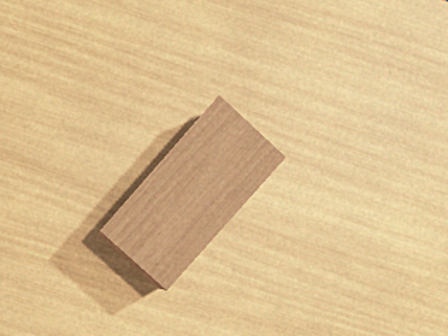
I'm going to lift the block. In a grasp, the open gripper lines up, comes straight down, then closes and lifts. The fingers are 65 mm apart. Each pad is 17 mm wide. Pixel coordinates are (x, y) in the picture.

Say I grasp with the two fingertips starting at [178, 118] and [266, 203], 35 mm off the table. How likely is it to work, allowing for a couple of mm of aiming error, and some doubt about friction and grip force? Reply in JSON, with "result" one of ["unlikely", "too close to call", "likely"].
{"result": "too close to call"}
